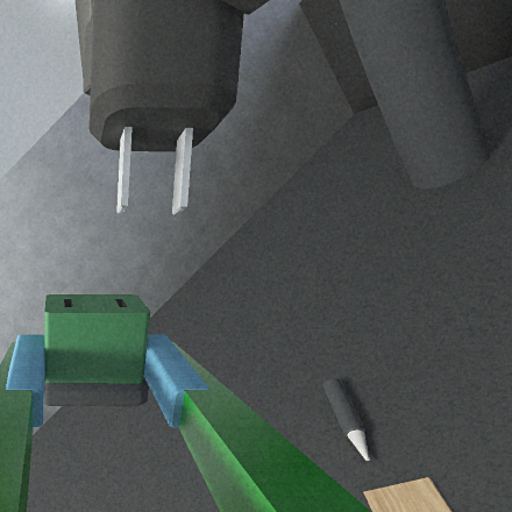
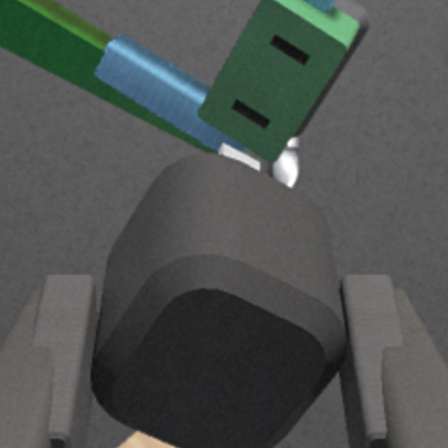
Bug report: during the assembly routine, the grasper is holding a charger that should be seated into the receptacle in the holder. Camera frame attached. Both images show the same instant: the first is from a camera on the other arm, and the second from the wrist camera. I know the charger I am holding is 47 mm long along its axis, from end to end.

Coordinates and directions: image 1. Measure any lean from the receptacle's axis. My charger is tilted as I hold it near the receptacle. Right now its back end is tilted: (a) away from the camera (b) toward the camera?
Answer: a
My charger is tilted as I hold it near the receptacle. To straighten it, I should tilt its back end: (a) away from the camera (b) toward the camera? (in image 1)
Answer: b
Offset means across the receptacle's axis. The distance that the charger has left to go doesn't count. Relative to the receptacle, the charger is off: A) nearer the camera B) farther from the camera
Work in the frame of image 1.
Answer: B
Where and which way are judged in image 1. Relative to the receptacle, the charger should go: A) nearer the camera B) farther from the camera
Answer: A
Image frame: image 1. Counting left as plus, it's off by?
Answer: -11 mm
